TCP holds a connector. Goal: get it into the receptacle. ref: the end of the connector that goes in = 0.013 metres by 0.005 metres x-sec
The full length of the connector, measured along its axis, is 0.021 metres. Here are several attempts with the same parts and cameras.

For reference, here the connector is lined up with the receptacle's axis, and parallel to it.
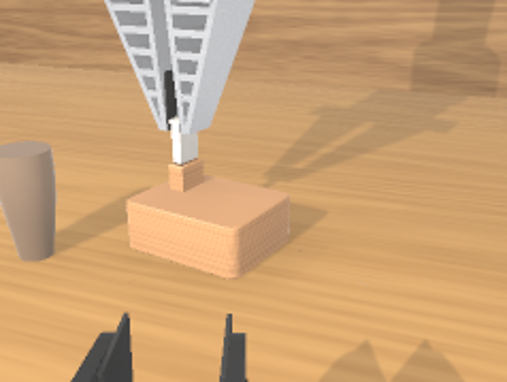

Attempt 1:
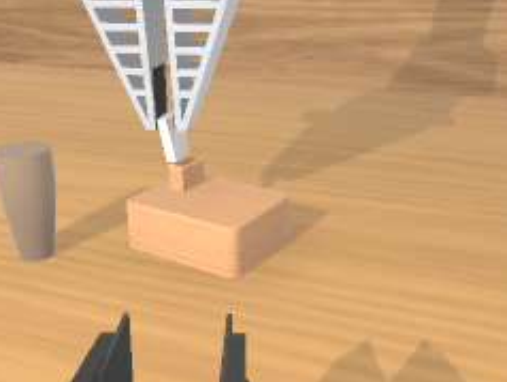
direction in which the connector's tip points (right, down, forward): [0.17, 0.90, 0.41]

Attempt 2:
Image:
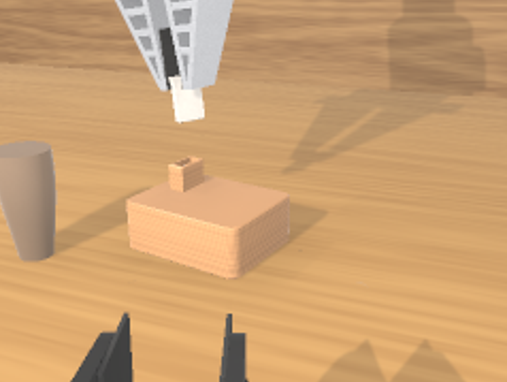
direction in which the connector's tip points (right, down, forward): [0.10, 0.95, 0.29]

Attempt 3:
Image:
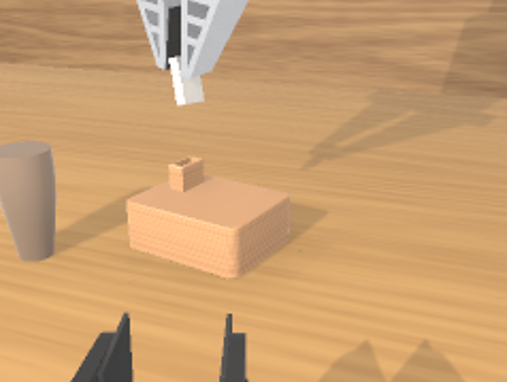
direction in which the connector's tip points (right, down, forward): [0.14, 0.97, 0.19]
